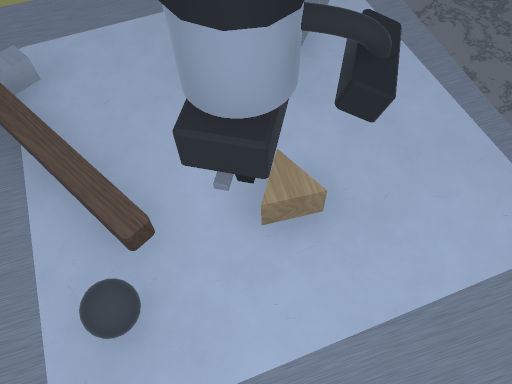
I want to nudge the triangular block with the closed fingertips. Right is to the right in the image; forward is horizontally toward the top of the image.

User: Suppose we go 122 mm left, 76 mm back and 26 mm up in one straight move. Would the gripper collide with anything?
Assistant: No.
